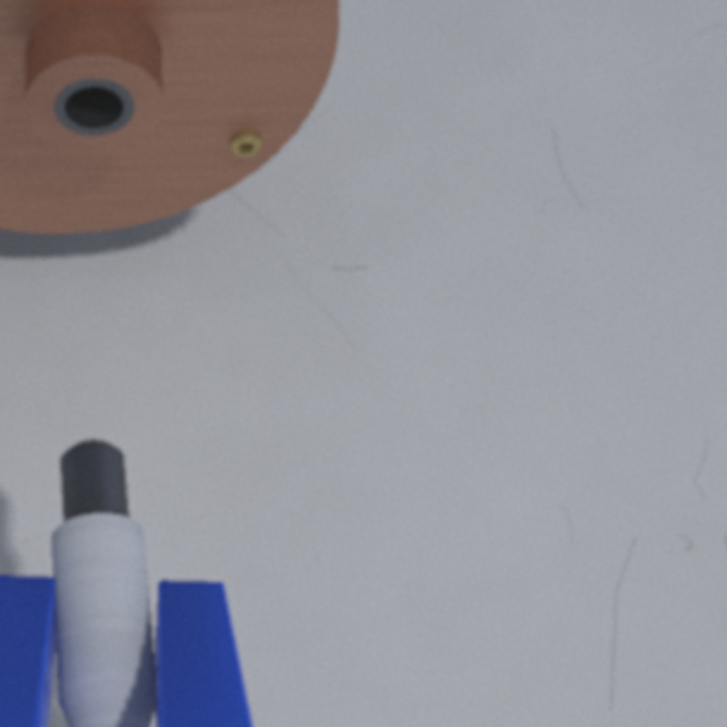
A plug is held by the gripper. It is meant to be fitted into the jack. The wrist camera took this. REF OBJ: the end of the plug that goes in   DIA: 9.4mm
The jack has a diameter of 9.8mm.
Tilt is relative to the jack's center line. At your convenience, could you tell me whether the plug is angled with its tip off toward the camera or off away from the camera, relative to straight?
Away

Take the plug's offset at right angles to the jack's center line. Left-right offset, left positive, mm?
1 mm

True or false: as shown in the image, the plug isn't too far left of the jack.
False

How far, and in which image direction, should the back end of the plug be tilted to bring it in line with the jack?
2.8° to the left

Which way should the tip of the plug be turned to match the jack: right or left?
Right

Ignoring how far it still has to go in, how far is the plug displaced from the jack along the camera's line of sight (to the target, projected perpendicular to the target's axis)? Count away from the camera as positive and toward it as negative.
-1 mm

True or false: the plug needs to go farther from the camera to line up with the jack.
True

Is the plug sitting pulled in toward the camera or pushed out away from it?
Pulled in toward the camera, 1 mm.
